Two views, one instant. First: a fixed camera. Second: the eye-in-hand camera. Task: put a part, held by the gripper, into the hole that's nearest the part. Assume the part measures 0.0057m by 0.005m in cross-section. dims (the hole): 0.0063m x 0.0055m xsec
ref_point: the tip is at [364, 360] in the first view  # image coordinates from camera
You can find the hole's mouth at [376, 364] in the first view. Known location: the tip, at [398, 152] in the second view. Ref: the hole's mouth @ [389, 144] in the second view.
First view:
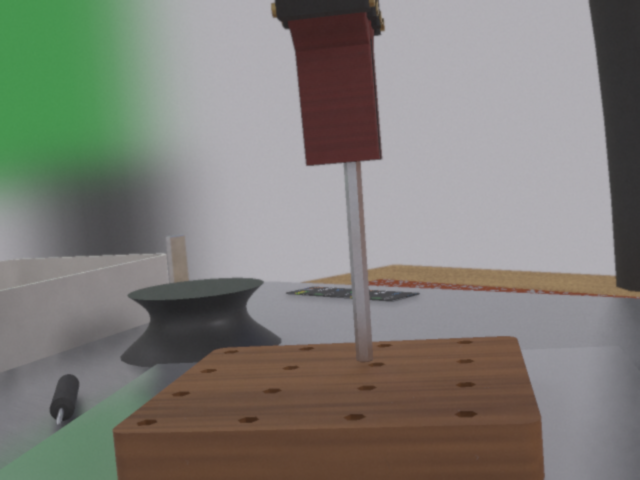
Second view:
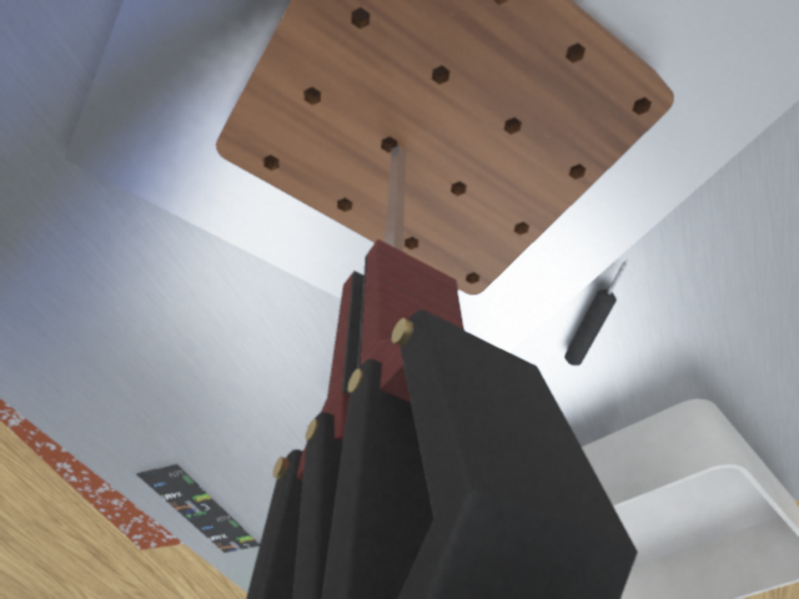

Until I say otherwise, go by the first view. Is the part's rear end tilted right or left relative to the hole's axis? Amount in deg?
0.7 degrees right
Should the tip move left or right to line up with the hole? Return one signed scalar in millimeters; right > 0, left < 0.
4
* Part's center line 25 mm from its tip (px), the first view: [360, 287]
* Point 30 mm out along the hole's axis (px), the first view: [369, 276]
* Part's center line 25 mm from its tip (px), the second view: [396, 192]
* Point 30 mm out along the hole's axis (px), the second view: [387, 191]
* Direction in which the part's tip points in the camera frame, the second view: [0.02, -0.66, 0.75]
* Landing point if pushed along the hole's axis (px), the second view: [398, 150]
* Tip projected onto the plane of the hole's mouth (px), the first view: [365, 365]
